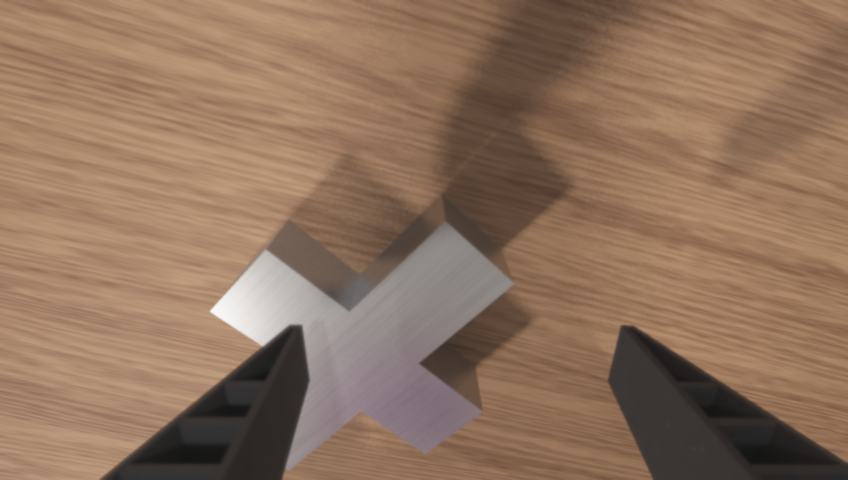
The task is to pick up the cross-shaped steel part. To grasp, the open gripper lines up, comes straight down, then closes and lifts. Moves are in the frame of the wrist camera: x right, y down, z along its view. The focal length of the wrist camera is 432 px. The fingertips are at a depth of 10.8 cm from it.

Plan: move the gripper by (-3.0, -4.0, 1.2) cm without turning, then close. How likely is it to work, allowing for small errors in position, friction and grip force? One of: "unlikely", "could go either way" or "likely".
unlikely

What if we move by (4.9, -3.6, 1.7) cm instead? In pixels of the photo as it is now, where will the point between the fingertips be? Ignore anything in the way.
(625, 215)
